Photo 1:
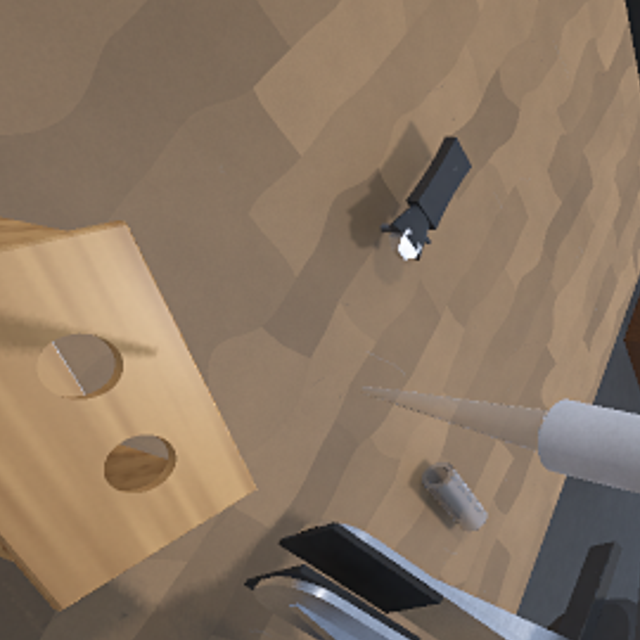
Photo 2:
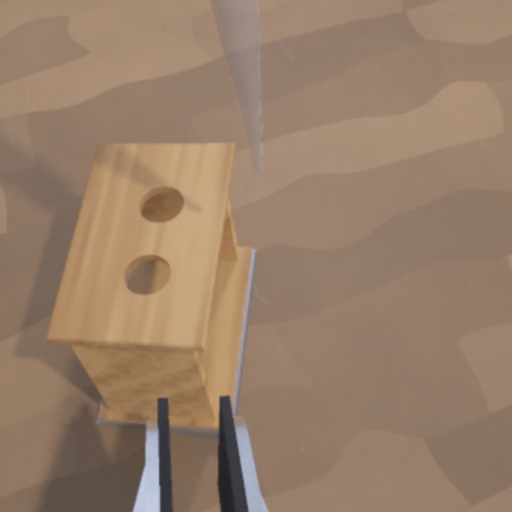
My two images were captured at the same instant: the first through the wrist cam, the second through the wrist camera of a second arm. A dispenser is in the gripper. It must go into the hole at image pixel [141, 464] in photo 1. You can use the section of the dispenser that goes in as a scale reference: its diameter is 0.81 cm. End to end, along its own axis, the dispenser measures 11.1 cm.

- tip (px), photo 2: (258, 171)
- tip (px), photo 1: (364, 389)
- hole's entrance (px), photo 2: (147, 274)
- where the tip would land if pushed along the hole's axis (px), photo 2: (268, 250)
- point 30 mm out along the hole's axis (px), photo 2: (114, 187)
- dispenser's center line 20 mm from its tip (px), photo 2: (247, 90)

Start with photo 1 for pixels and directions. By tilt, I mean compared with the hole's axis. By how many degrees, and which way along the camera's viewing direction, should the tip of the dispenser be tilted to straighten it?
2.4° toward the camera

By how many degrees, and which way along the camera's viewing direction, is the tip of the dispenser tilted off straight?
2.4° away from the camera

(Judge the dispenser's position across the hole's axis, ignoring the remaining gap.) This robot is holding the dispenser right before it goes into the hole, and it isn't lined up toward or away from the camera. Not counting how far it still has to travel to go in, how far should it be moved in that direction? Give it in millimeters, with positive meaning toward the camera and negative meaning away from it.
+12.4 mm

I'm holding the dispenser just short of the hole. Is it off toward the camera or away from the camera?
It's off away from the camera.

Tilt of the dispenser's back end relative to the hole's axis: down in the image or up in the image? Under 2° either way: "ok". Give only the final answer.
ok
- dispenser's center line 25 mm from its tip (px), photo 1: (468, 414)
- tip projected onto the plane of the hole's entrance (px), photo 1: (264, 364)
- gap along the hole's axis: 26.1 mm
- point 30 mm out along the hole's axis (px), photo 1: (268, 505)
